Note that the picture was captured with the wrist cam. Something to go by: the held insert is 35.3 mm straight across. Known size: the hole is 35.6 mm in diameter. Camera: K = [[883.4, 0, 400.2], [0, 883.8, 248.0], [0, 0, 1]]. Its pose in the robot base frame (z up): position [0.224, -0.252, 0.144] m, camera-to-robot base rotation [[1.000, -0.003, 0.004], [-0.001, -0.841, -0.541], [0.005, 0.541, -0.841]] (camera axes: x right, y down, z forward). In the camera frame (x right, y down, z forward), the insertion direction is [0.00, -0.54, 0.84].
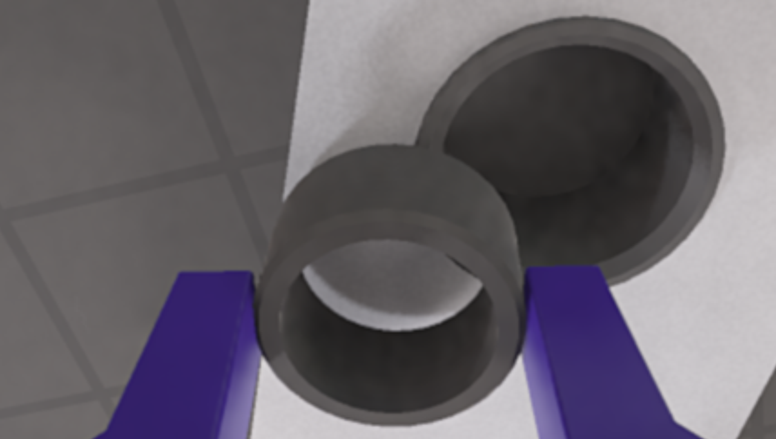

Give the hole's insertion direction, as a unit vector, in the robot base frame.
[0.00, 0.00, -1.00]
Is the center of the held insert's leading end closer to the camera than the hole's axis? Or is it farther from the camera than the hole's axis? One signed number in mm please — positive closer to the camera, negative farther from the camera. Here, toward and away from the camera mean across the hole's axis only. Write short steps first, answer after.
Leading end at [394, 253], hole at [568, 172]
Gap along the axis ≈ 1.5 mm
Pushed straight in, it lands at [394, 248]
Its miss has a component of 47.1 px farther from the camera
Scale that way ≈ 6.03 px/mm
Offset = 47.1 / 6.03 = 7.8 mm
=> -7.8
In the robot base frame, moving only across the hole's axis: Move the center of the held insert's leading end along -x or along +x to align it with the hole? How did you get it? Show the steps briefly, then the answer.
Move right ≈ 26.0 mm, along [0.98, 0.18, 0.00]
Move farther from the camera ≈ -7.8 mm, along [0.18, -0.98, 0.00]
x: 26.0 × 0.98 + -7.8 × 0.18 = 24.1 mm
=> +x
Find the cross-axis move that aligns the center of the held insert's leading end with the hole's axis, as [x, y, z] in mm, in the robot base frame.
[24.2, 12.4, 0.0]
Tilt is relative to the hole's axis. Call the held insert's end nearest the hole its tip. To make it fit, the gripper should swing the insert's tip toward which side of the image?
Left
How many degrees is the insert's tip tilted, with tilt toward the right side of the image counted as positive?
2°
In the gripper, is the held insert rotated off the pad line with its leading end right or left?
Right
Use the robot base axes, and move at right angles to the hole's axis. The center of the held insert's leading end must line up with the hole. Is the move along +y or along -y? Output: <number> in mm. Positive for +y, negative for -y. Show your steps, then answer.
Move right ≈ 26.0 mm, along [0.98, 0.18, 0.00]
Move farther from the camera ≈ -7.8 mm, along [0.18, -0.98, 0.00]
y: 26.0 × 0.18 + -7.8 × -0.98 = 12.3 mm
=> 12.3
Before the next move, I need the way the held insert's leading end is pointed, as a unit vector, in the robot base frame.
[0.04, 0.00, -1.00]
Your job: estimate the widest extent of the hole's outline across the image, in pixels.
261 px
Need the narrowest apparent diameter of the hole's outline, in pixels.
222 px
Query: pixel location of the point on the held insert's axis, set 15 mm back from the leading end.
[389, 316]
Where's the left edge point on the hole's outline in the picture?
[442, 193]
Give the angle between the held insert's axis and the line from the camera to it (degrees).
33°
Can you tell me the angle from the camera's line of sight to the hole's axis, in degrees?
30°
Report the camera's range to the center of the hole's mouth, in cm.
12.5 cm
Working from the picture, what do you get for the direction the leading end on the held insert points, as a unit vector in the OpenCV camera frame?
[0.04, -0.54, 0.84]
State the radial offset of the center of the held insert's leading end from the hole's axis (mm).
27.2 mm
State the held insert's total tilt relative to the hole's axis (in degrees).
2°
